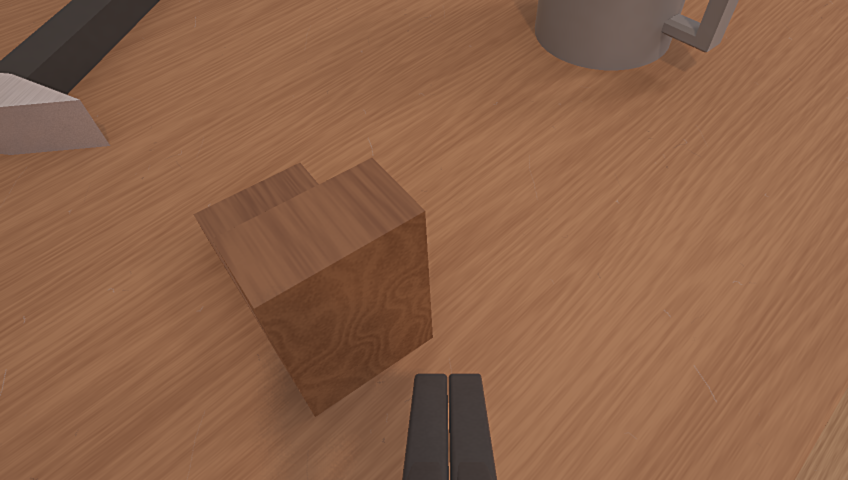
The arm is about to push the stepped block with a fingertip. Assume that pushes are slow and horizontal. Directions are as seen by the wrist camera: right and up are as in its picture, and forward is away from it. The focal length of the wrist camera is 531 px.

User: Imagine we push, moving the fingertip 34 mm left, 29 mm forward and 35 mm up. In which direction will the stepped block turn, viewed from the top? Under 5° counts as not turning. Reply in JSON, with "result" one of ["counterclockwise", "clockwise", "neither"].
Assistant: {"result": "neither"}

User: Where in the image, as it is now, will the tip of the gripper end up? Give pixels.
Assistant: (324, 239)

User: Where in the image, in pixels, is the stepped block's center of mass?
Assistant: (319, 277)

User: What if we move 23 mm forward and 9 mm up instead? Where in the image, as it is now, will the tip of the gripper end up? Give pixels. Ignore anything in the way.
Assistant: (444, 333)

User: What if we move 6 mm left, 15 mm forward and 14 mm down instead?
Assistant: (423, 427)

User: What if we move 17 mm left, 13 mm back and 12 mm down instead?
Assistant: (365, 467)

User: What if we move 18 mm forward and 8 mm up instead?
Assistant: (444, 340)

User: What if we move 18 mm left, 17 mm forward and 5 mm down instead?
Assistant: (374, 391)

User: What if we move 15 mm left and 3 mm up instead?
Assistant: (383, 376)
